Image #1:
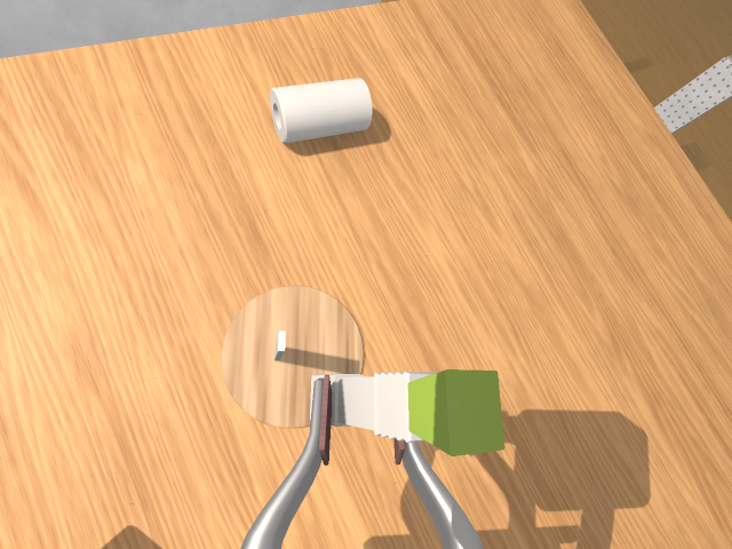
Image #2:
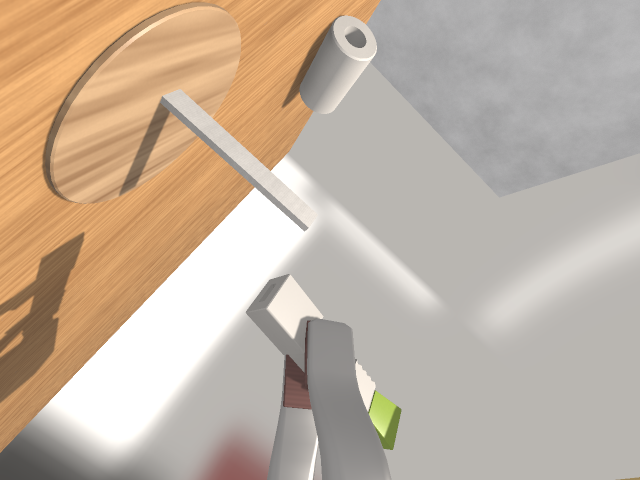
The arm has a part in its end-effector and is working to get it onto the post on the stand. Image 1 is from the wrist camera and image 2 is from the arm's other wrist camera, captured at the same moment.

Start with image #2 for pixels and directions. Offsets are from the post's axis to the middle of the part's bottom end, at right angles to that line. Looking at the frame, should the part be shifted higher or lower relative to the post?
Higher

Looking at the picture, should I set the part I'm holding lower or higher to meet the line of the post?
higher

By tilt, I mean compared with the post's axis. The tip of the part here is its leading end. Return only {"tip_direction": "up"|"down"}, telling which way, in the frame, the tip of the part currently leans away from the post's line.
{"tip_direction": "up"}

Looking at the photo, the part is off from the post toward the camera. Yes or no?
Yes

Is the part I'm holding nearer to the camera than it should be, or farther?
It's nearer than it should be.

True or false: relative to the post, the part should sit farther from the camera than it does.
True

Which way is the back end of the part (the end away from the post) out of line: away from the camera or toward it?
Away from the camera
